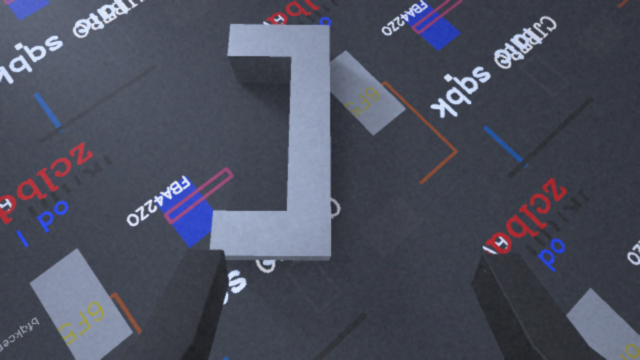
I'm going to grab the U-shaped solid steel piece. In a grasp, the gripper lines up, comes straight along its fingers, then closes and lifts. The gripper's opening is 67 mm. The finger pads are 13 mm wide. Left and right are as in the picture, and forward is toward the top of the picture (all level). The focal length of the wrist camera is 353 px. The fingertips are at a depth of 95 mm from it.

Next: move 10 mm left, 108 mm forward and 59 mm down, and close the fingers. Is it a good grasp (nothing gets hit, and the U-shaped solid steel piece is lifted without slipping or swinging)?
No.

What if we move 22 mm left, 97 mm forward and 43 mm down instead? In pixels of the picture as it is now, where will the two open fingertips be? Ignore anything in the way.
(218, 57) and (362, 60)

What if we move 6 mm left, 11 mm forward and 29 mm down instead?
(232, 239) and (421, 241)

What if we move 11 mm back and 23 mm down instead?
(241, 306) and (449, 308)
